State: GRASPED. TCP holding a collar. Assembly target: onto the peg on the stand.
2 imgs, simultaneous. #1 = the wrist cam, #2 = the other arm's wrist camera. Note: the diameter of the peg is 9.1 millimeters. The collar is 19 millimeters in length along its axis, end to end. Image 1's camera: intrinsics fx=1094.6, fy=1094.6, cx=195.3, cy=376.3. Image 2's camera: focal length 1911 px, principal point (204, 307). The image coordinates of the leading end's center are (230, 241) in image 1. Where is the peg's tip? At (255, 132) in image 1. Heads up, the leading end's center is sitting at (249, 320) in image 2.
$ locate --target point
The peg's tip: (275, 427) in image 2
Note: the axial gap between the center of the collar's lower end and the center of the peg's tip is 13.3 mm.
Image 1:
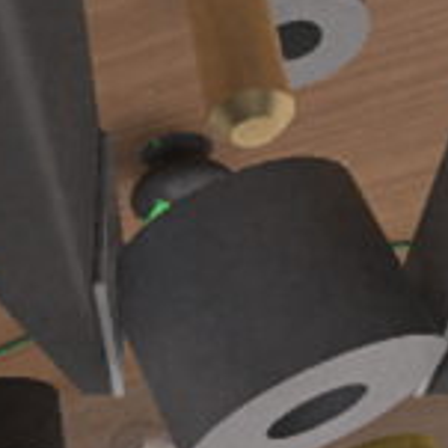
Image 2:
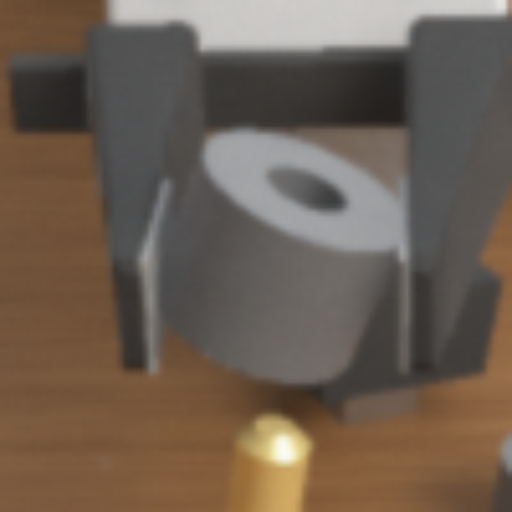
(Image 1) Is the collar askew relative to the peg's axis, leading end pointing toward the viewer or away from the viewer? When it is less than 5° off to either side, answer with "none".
none
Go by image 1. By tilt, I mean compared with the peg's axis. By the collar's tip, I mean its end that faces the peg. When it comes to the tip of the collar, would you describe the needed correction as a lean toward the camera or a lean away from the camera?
Away
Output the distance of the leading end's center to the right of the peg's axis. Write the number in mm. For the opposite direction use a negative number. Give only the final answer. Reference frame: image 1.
-4.6
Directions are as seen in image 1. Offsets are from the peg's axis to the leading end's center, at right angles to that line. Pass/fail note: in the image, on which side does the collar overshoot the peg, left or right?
Left
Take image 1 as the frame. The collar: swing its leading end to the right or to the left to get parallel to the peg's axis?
right
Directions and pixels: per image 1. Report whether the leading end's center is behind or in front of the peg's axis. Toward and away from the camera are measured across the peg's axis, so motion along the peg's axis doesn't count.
in front
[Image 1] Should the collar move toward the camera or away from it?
away
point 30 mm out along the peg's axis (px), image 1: (314, 401)
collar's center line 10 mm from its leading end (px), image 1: (274, 328)
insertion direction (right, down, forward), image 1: [-0.17, -0.91, 0.37]
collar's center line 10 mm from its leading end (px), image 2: (279, 253)
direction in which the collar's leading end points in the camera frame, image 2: [-0.35, 0.81, 0.47]
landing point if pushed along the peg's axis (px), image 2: (236, 413)
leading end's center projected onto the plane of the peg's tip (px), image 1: (207, 127)
